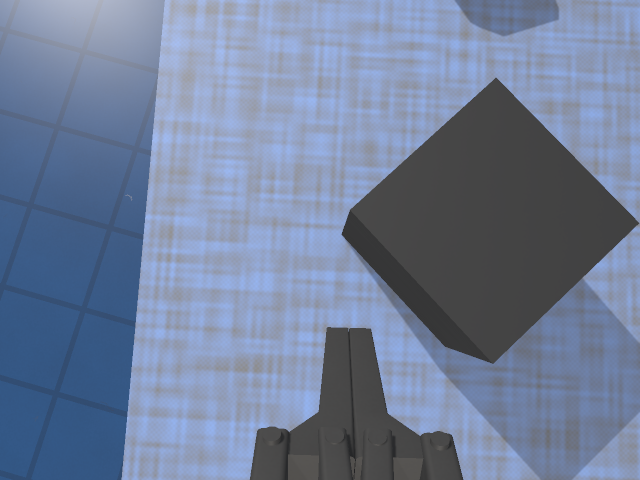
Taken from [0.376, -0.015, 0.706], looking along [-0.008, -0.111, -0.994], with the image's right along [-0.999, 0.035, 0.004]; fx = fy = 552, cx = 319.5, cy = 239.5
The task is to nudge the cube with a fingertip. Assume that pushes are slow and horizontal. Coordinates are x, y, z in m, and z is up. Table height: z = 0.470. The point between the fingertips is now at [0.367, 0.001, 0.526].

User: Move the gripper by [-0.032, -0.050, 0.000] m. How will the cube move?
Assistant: It slides, and turns clockwise by about 30° (seen from above).

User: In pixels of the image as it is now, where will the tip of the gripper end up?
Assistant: [436, 194]

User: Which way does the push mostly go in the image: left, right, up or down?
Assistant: up
